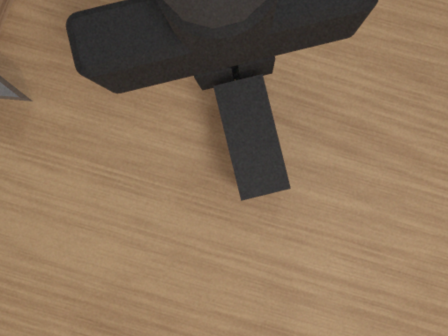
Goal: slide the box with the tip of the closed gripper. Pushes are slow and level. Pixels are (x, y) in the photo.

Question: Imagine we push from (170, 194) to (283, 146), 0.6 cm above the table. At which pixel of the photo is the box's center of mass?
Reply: (252, 141)

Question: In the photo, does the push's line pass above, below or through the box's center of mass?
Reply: Below it

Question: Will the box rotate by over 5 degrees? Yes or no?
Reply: Yes
